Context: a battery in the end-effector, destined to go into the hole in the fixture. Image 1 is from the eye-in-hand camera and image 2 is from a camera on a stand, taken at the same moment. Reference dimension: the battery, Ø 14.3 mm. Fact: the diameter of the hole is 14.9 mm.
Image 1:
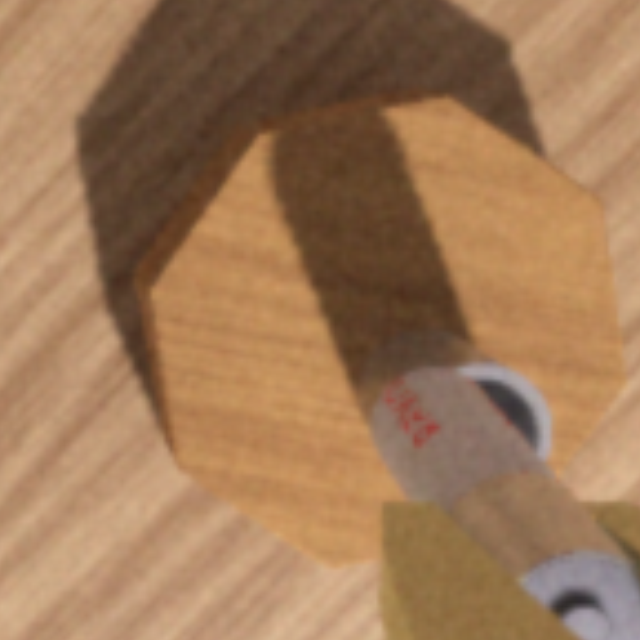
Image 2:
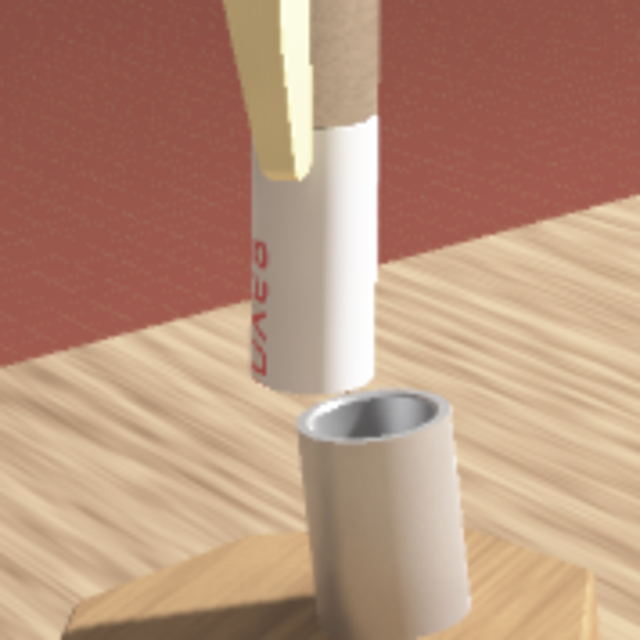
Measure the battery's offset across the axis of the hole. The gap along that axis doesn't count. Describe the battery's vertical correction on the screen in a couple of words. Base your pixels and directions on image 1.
Move it down
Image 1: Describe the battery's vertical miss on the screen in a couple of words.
Too far up
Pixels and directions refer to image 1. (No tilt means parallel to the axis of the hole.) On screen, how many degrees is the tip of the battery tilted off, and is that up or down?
7°, up
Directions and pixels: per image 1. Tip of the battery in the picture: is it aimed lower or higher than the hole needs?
higher
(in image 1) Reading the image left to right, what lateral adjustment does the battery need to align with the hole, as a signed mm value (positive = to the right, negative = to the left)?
+8.9 mm
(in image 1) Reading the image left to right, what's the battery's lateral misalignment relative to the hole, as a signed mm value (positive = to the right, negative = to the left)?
-8.9 mm
